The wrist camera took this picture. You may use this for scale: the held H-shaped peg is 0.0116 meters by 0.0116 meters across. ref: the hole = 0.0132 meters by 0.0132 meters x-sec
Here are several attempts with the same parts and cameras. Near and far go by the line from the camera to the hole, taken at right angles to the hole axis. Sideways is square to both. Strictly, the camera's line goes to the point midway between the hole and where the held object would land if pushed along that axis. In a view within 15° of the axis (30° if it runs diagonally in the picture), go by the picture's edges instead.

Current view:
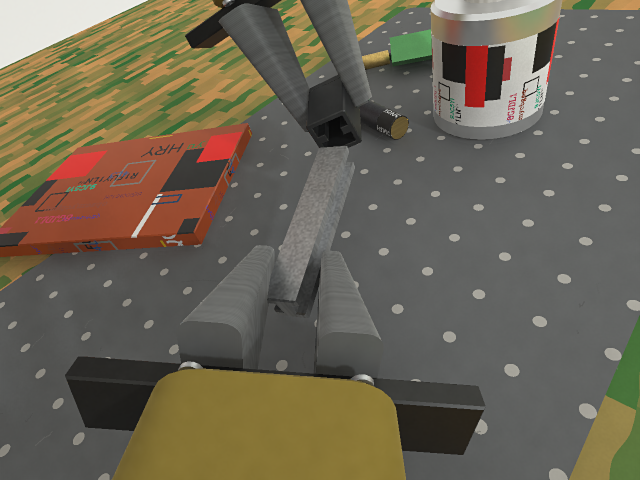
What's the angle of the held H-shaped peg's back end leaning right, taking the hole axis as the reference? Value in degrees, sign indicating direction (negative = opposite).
-14

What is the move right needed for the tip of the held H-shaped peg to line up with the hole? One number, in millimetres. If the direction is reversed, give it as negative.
-1

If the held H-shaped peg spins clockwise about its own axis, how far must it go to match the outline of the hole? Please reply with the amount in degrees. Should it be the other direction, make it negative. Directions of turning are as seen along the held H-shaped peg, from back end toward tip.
-9

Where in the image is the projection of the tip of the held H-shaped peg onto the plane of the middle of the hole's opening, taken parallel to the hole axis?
[337, 139]

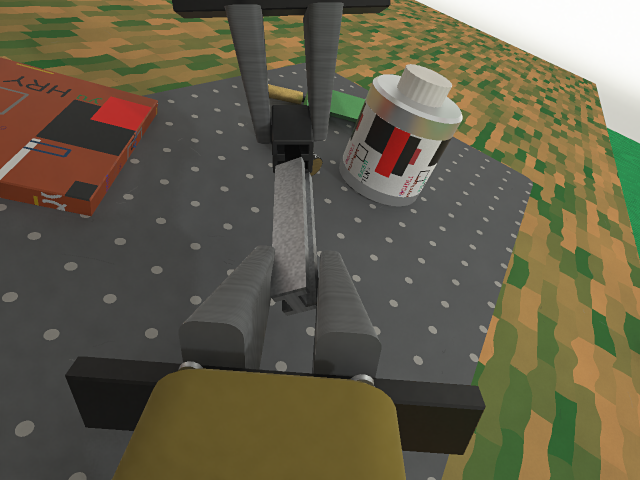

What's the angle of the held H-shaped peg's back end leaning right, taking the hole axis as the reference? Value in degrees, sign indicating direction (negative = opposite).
-2

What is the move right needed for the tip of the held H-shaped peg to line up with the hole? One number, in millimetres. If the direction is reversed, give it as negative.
0

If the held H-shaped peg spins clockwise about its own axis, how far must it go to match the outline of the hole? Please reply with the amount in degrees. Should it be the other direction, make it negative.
24

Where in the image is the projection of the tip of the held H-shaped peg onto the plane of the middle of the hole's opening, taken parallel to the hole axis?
[293, 159]

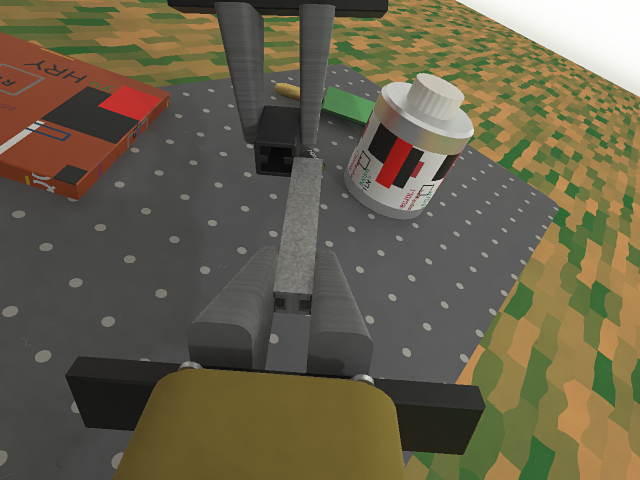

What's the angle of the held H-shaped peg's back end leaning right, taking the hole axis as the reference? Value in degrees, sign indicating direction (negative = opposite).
0

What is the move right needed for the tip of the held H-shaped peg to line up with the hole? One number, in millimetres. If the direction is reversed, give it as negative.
-14

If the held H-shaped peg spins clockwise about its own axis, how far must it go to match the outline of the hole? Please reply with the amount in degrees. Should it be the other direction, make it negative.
0

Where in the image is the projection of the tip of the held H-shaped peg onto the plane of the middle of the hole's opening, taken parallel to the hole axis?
[308, 162]

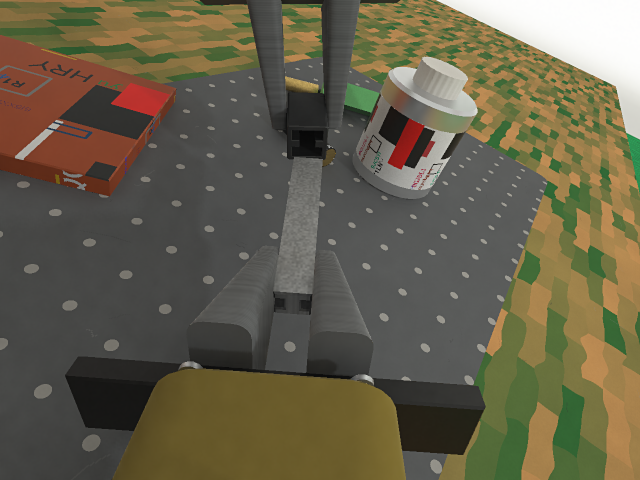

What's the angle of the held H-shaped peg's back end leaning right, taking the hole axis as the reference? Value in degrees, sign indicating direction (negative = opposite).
-6

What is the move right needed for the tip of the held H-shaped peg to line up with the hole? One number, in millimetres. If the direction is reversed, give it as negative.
0

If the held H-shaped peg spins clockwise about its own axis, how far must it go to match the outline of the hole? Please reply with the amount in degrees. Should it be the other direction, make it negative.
0

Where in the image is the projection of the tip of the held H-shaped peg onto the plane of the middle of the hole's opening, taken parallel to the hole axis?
[307, 147]

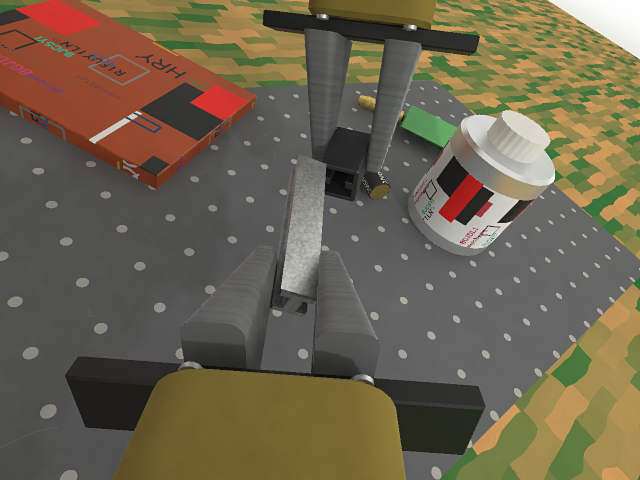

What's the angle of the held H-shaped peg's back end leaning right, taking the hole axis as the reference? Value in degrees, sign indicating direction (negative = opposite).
13

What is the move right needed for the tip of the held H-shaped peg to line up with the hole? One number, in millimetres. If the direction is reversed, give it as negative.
14

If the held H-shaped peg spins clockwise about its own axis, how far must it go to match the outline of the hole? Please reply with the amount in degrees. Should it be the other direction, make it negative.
-20

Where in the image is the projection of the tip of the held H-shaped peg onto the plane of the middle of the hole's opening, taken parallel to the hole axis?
[311, 162]

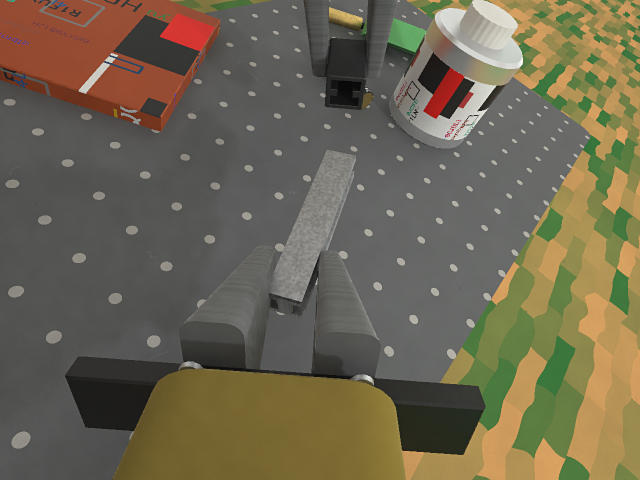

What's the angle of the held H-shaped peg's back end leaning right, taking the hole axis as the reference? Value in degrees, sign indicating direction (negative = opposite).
-14

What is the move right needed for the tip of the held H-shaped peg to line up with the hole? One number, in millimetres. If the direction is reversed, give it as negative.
0

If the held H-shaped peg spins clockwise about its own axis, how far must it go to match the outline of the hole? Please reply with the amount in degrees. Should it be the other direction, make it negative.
3

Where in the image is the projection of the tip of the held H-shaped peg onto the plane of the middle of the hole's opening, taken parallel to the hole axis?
[344, 93]

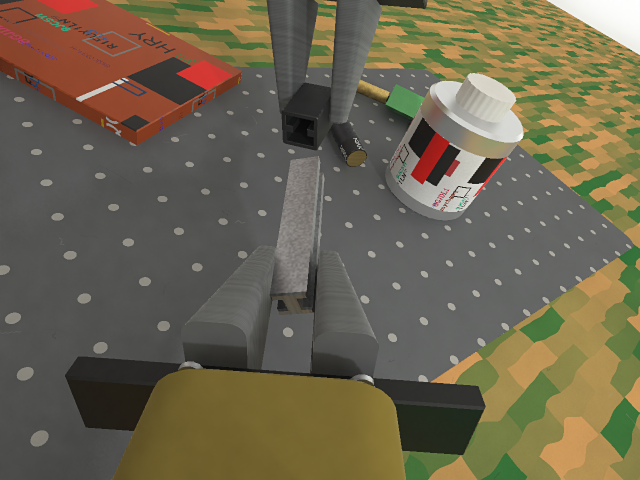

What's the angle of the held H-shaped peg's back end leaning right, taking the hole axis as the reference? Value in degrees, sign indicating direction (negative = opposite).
14

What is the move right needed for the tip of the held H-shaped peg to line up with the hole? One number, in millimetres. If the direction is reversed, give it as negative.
-12

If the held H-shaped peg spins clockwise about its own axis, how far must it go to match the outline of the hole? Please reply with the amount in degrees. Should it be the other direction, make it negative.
13

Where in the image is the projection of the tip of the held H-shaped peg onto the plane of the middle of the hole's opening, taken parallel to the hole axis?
[325, 139]

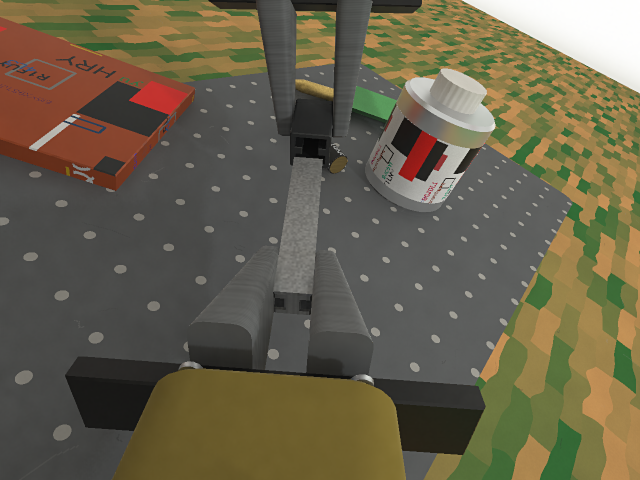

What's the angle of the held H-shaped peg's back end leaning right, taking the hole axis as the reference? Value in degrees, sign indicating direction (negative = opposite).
0

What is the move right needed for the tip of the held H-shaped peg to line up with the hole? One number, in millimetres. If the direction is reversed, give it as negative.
0

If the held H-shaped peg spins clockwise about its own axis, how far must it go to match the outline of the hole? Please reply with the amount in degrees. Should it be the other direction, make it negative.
0

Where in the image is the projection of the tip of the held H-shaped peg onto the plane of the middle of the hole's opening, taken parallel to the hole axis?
[309, 151]
